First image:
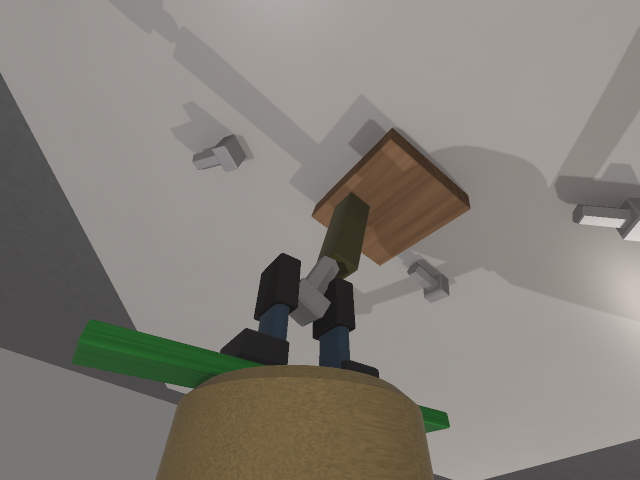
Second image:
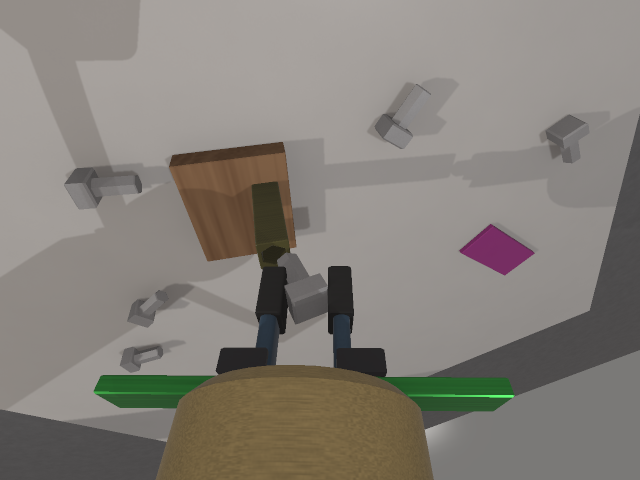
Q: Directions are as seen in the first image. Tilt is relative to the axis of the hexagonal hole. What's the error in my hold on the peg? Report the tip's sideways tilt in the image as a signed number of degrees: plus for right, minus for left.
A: 13°
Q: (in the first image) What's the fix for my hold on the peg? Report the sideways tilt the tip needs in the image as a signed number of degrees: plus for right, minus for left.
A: -13°
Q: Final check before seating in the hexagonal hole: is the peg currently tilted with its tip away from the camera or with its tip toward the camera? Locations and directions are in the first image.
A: It is tilted with its tip 2° away from the camera.
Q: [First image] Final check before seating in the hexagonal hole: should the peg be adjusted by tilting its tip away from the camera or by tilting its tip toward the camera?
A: It should be adjusted by tilting its tip 2° toward the camera.
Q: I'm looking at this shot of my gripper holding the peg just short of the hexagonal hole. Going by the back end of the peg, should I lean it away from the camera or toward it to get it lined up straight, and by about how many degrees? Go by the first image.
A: Away from the camera, 2°
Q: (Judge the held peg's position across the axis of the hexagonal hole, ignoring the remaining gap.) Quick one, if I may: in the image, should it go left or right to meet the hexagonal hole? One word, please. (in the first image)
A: right
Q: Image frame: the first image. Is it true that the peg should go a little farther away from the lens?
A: Yes
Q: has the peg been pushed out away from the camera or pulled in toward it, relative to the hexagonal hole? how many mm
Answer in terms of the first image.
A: pulled in toward the camera, 4.8 mm
